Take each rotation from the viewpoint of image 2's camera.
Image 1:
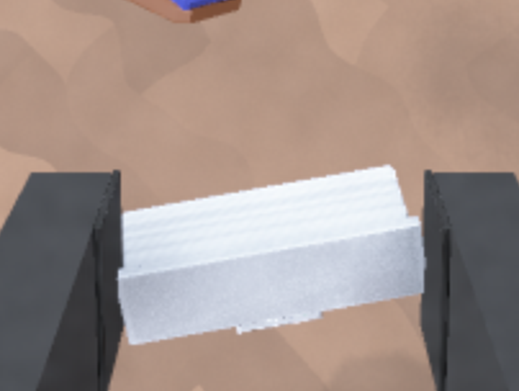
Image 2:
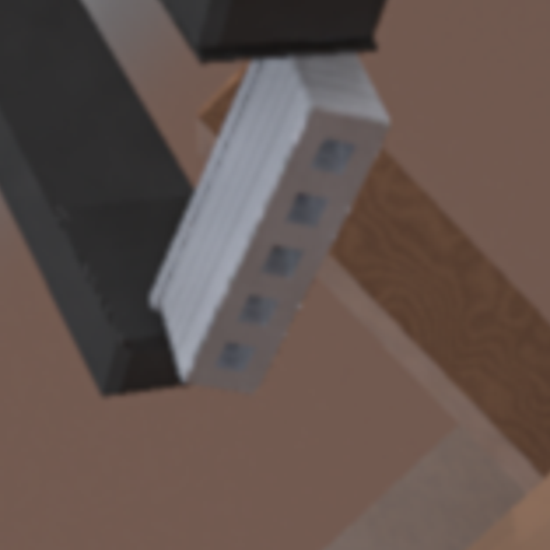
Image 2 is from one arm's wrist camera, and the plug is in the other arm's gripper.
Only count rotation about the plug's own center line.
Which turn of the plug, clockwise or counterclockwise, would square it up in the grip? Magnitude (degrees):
9° counterclockwise
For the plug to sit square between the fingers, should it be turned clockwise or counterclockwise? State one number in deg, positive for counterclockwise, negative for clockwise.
+9
